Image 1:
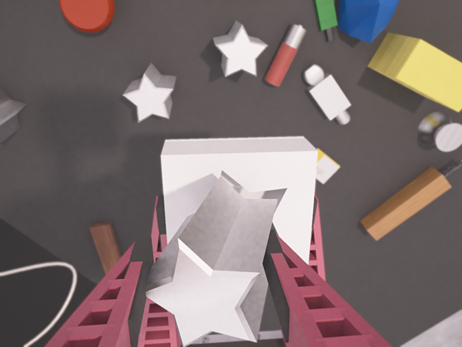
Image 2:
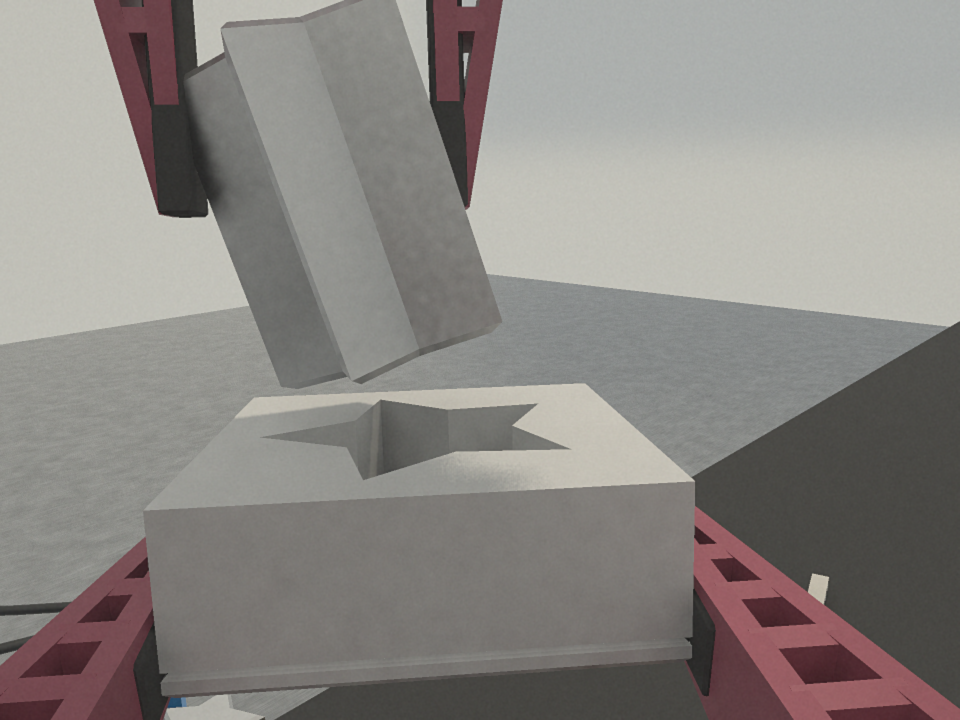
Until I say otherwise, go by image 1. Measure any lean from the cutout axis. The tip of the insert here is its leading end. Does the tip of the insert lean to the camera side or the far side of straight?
It leans to the far side, by 4°.

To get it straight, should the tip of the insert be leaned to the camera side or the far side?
Lean it 4° to the camera side.

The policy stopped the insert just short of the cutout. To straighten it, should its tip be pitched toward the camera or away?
Its tip should be pitched toward the camera.

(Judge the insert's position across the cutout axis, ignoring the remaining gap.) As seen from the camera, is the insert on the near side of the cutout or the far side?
near

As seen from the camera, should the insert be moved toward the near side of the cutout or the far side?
far

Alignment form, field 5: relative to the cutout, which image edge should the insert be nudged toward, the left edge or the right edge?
Right edge

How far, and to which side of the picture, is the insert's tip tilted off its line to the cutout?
17° to the right
